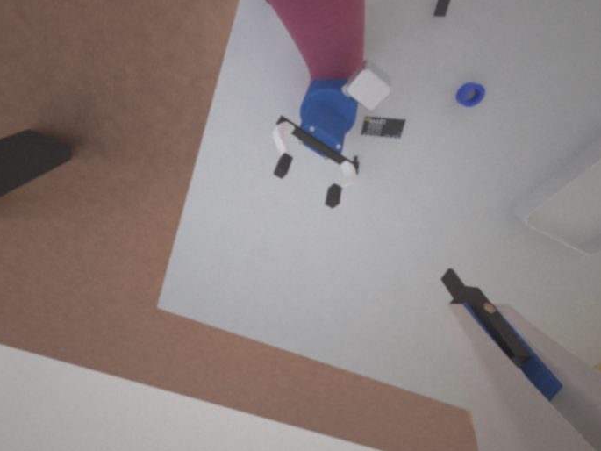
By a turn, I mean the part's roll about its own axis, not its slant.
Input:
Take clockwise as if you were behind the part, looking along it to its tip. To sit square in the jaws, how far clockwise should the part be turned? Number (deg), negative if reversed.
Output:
-11.5
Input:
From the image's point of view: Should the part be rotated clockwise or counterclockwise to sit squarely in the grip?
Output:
Counterclockwise
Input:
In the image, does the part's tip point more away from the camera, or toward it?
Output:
Away
